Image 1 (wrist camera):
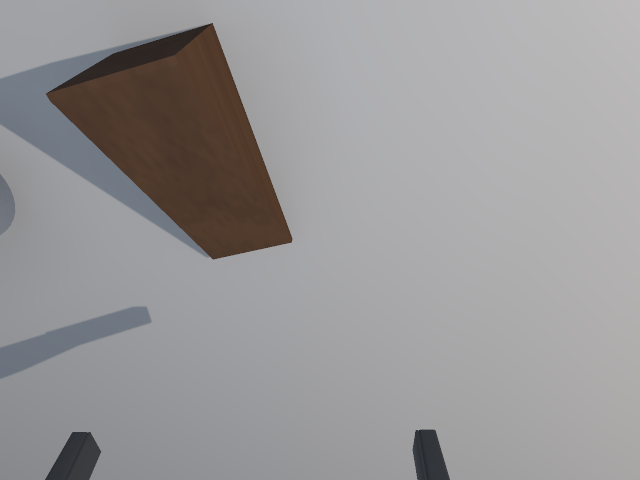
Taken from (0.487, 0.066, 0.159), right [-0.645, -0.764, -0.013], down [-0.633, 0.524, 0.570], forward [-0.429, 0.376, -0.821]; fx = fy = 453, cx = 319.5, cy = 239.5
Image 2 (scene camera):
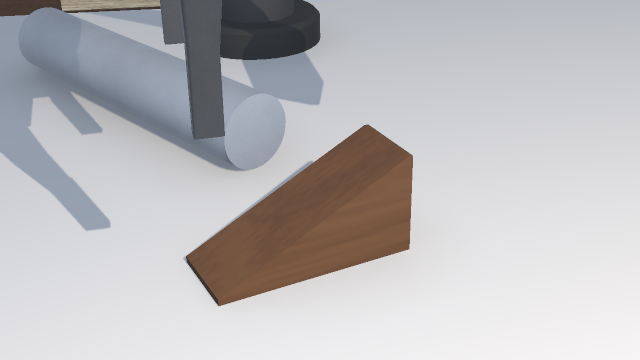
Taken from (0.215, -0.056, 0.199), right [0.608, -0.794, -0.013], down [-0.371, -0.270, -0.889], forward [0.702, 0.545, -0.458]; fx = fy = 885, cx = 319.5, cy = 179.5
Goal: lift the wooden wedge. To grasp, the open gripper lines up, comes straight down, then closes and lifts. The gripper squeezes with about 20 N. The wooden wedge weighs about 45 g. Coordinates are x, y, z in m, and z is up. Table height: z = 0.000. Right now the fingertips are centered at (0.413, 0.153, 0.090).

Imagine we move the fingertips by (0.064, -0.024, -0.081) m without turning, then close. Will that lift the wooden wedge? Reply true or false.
true

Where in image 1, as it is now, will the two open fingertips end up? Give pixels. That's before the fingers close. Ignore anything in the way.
(75, 105) and (328, 98)

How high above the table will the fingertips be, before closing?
0.009 m
